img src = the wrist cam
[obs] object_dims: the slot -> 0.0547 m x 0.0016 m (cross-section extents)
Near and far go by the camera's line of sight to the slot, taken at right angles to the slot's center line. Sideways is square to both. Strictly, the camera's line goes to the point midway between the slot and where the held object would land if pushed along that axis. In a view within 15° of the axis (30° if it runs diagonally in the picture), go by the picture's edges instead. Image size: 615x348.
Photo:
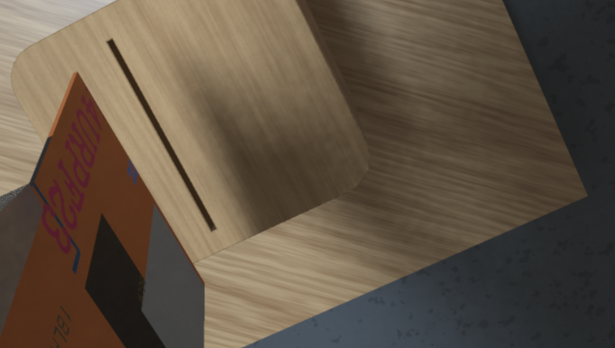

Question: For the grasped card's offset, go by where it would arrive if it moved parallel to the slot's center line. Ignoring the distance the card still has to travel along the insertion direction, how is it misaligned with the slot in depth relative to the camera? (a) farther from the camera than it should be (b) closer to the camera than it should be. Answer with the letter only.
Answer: b
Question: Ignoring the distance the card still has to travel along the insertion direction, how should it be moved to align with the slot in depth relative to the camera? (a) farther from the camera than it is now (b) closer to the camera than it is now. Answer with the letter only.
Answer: a
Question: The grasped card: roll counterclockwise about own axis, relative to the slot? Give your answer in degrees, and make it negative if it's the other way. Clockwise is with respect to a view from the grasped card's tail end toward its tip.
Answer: -2
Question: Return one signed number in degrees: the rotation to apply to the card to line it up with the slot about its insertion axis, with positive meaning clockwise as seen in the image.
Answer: -2
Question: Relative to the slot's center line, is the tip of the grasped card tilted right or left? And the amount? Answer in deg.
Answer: 11 deg left
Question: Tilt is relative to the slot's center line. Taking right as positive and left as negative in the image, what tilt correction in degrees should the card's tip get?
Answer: 11°
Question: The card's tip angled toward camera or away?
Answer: toward
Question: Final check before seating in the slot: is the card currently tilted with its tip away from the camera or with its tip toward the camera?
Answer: It is tilted with its tip 7° toward the camera.
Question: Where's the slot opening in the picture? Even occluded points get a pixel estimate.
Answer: (163, 138)
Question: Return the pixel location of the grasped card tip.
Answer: (143, 184)
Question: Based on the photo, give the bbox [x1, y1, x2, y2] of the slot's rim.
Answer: [107, 41, 215, 229]
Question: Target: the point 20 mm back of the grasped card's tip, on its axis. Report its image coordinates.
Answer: (135, 239)
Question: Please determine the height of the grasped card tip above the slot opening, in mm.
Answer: 40.8
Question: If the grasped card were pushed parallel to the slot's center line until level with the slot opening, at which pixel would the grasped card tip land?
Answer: (173, 133)
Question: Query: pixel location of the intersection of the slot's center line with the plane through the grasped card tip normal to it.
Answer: (131, 190)
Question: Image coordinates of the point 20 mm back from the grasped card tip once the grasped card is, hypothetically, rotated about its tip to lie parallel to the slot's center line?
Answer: (123, 219)
